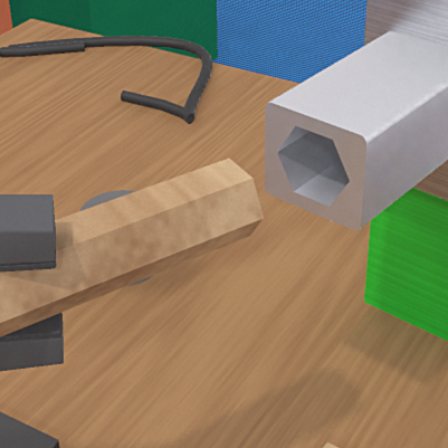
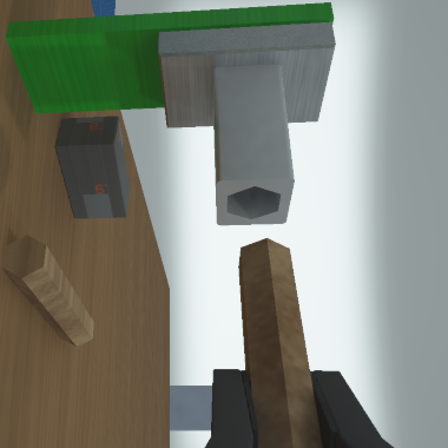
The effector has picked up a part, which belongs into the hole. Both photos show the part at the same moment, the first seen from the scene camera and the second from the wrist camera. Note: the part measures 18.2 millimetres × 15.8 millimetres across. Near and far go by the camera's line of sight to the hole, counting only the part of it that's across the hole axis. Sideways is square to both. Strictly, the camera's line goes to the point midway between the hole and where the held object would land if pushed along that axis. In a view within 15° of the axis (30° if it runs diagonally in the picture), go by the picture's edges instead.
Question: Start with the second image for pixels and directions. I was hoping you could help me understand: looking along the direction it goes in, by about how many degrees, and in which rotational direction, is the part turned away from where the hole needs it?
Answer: 3.7° clockwise
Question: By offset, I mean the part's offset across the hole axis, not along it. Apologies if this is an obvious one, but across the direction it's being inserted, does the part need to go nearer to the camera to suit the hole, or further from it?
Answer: further
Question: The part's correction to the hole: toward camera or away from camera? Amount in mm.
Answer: Away from camera, 2.8 mm.
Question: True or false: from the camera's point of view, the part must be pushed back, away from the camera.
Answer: True
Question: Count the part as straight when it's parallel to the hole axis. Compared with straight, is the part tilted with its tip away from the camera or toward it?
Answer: It's tilted with its tip away from the camera.
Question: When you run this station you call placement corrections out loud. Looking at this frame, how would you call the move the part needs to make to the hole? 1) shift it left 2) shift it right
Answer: 1
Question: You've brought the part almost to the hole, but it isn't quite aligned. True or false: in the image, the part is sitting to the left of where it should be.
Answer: False
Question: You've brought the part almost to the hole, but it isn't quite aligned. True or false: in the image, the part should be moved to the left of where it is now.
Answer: True
